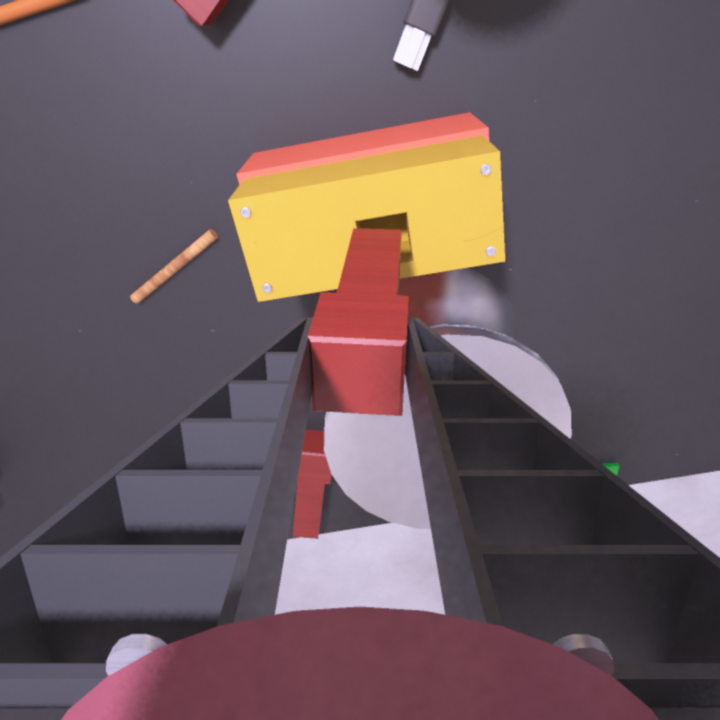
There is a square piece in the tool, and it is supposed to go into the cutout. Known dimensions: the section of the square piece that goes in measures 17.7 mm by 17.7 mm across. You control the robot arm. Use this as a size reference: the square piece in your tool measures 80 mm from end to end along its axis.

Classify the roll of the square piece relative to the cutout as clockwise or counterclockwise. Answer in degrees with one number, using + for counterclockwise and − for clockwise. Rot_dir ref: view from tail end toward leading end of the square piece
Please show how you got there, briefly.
Across its leading end, its midline runs from x=356, y=249 to x=397, y=250
Matched to the cutout, that would run from x=356, y=252 to x=397, y=247
So it's rolled about 10° clockwise
Final answer: -10

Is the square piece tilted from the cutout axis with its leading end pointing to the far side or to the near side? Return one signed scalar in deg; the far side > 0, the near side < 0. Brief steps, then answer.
If it were straight, the square piece would be seen about 20° from end-on
It's seen about 25° from end-on
Its tail end leans 25 - 20 = 5° to the far side, so its leading end points to the near side
Final answer: -5

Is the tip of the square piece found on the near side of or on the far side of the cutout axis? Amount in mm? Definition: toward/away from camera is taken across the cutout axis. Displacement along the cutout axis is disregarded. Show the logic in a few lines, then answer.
Leading end at x=377, y=250, cutout at x=384, y=241
Gap along the axis ≈ 13.6 mm
Pushed straight in, it lands at x=376, y=238
Its miss has a component of 4.4 px to the near side
Scale that way ≈ 2.45 px/mm
Offset = 4.4 / 2.45 = 1.8 mm
Final answer: near side, 1.8 mm

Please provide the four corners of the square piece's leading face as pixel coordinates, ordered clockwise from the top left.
x=356, y=229, x=398, y=231, x=397, y=269, x=356, y=268

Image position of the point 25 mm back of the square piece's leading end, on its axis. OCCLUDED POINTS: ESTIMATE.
x=372, y=281

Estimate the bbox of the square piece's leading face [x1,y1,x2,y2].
[356, 229, 398, 269]

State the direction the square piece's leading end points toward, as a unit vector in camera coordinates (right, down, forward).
[0.09, -0.58, 0.81]

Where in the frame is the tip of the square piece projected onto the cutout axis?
x=386, y=253

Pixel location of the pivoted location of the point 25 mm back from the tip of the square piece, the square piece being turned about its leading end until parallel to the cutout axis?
x=379, y=275
